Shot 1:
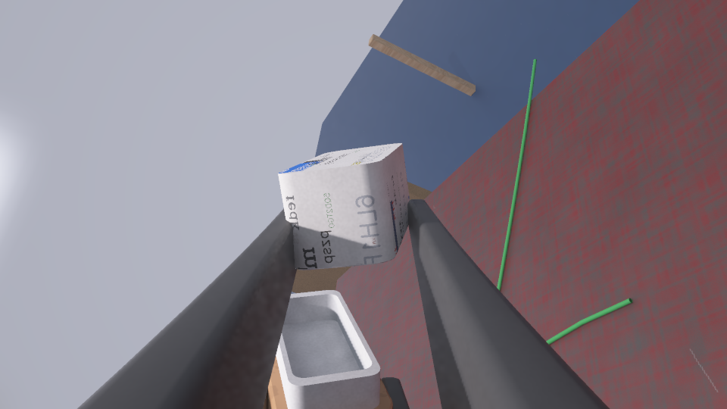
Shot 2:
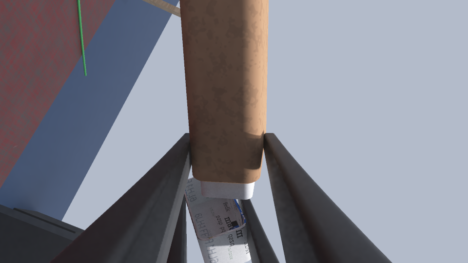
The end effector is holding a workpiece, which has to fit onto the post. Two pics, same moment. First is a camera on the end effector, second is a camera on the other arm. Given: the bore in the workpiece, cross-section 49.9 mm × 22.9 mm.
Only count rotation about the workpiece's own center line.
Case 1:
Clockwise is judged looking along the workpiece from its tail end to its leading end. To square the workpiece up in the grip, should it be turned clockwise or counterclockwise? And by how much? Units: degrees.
10° counterclockwise
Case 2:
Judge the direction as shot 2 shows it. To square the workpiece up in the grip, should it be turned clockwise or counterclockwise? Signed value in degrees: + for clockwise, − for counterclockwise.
10
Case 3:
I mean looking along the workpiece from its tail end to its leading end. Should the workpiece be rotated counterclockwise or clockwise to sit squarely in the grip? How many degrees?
10° counterclockwise
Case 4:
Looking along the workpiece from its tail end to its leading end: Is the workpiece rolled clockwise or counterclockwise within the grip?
Clockwise
